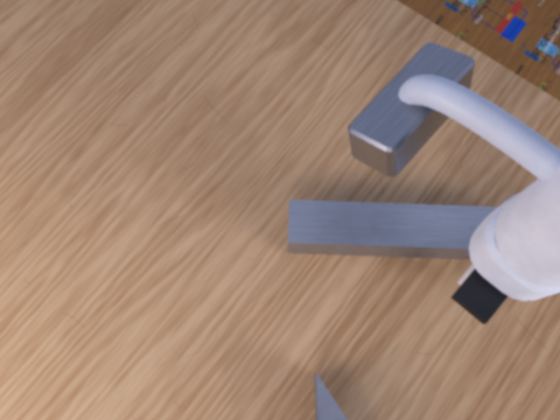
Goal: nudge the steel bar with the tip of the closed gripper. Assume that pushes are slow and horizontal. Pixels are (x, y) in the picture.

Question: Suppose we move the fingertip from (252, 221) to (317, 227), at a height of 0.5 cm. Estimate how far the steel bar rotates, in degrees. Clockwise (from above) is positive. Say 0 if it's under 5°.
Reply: 0

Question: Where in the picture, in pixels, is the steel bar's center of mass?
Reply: (402, 231)

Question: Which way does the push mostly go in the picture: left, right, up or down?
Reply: right
